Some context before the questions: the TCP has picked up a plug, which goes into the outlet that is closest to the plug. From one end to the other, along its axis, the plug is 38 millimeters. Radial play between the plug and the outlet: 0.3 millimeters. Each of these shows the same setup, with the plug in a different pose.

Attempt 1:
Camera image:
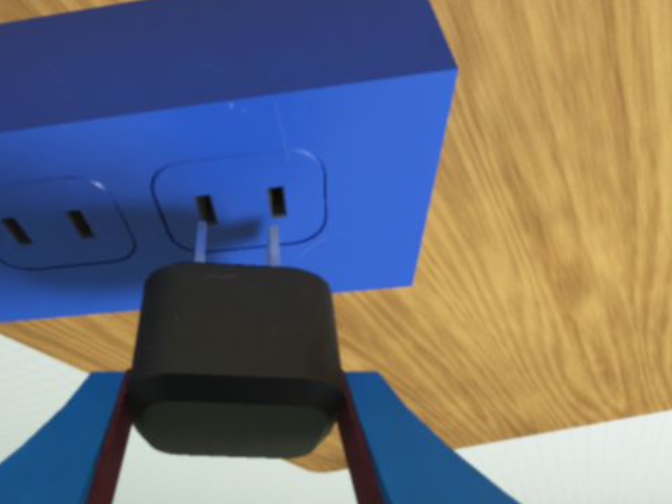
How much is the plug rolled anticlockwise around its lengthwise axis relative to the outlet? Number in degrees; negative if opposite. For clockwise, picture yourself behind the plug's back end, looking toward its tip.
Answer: -13

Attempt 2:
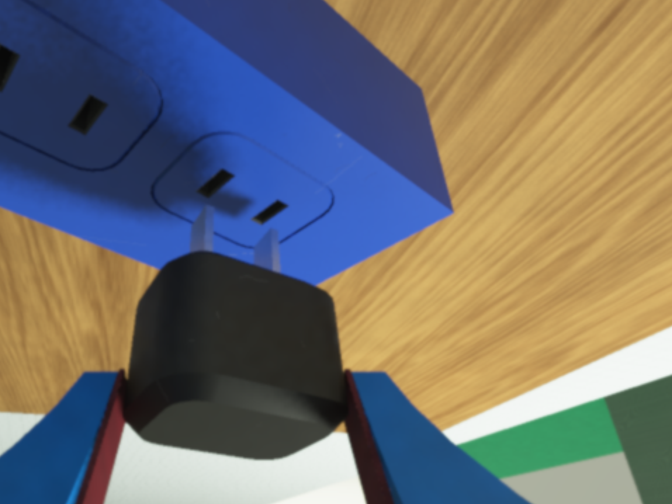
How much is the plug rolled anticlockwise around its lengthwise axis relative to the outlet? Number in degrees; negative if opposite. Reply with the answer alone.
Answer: 11

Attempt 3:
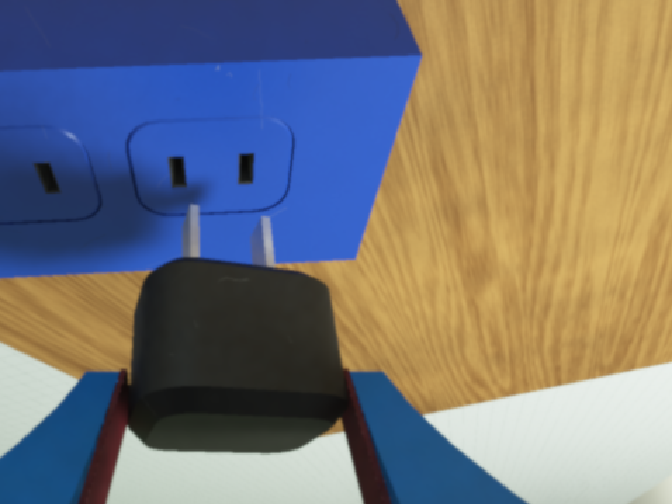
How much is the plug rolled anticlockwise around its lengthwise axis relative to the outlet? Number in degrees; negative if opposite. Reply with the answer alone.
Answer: -17

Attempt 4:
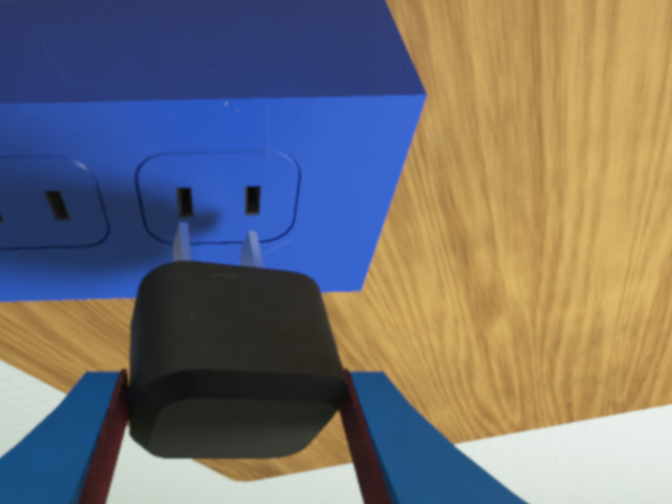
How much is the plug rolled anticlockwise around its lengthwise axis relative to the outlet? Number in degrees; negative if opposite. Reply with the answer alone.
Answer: -16

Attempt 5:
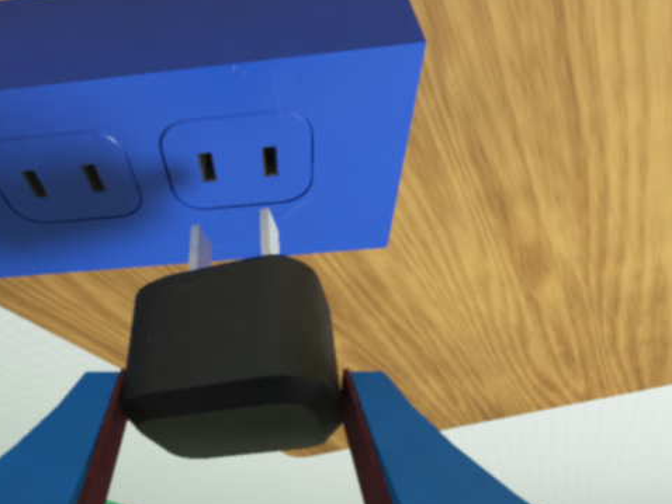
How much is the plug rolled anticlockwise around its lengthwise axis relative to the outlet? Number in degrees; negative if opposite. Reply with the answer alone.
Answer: 12

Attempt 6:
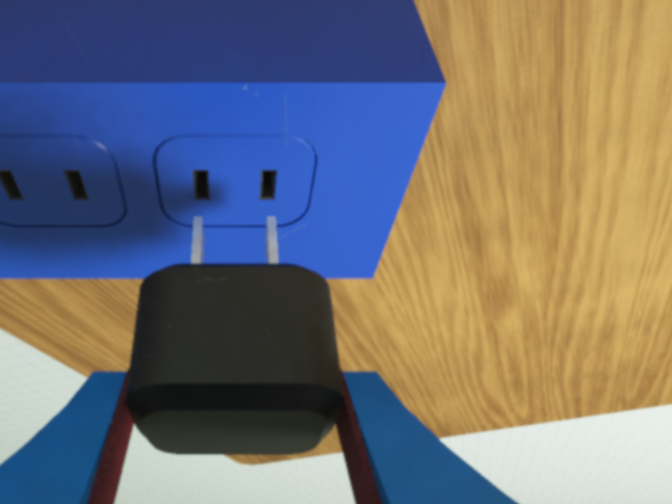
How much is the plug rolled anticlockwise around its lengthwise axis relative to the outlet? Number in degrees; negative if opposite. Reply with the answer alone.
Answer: 0

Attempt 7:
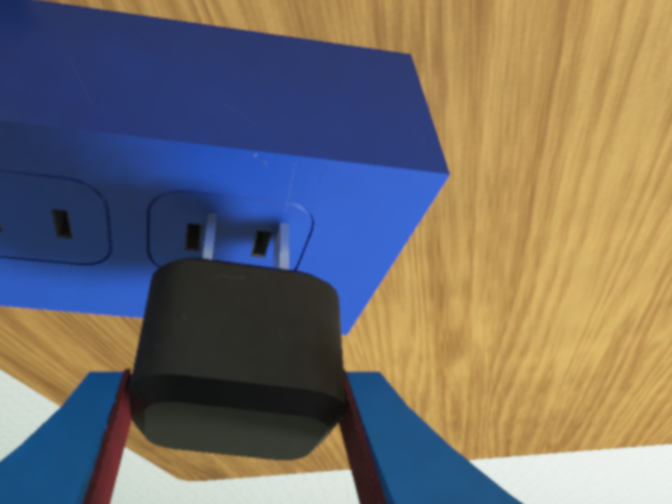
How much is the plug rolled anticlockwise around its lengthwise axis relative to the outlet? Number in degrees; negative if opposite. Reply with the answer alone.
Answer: 1

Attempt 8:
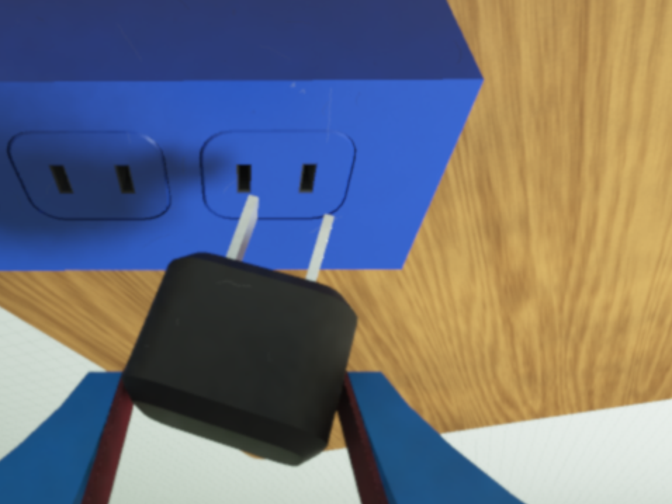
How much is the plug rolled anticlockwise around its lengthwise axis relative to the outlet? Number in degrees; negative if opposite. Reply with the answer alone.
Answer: 0
